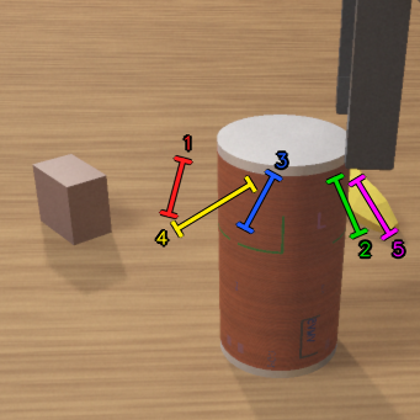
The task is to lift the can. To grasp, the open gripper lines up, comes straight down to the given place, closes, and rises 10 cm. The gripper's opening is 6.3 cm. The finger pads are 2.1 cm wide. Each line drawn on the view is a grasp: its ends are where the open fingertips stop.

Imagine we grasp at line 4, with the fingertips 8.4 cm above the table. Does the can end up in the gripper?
No.
